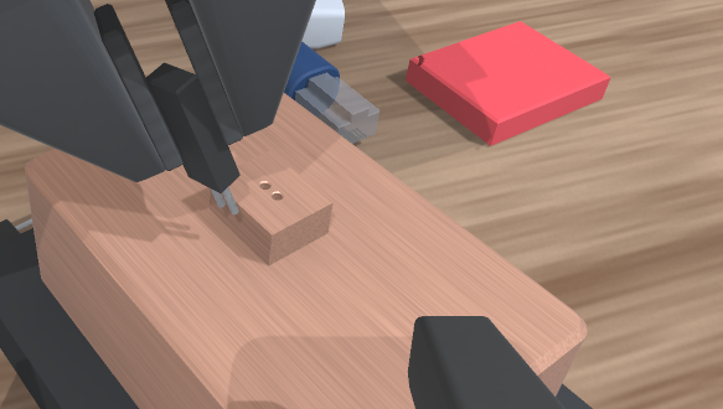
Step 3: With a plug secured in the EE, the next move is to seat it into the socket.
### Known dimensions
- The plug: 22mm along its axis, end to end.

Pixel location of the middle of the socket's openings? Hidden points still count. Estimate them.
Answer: [271, 190]
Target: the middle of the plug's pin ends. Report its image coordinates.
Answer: [228, 208]
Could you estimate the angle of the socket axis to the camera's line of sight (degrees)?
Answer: 48
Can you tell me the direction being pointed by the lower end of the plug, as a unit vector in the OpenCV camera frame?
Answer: [0.31, 0.71, 0.63]
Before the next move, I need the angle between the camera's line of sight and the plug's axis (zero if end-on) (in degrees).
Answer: 47
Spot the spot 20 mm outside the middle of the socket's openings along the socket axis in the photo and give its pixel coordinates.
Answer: [283, 65]
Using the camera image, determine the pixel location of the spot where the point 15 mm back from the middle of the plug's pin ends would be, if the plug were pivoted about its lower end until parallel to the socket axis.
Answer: [233, 115]
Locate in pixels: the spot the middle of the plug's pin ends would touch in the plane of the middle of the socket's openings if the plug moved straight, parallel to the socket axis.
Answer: [228, 212]
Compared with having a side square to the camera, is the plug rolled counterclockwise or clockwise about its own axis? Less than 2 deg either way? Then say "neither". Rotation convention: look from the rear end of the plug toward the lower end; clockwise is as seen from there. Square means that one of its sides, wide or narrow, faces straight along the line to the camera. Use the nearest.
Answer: counterclockwise
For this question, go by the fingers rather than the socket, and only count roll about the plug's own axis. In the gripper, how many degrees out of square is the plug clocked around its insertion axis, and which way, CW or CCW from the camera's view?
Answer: 29° CCW
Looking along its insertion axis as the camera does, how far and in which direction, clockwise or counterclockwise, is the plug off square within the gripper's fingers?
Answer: It's 29° counterclockwise off square in the fingers.
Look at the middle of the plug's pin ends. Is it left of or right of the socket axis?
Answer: left
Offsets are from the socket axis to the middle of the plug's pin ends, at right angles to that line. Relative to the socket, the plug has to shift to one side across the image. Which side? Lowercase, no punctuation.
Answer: right
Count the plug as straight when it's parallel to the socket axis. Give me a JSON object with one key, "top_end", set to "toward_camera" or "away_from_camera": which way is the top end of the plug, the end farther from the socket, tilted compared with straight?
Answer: {"top_end": "toward_camera"}
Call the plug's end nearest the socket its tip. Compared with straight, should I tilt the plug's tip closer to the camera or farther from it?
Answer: Closer to the camera.
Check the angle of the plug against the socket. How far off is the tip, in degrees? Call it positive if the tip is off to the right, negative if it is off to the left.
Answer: +19°
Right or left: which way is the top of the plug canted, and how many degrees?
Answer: Left, 19 degrees
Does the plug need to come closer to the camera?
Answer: No.
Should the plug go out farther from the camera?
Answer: Yes
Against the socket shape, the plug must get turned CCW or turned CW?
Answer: CW
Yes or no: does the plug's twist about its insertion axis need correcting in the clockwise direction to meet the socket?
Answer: Yes
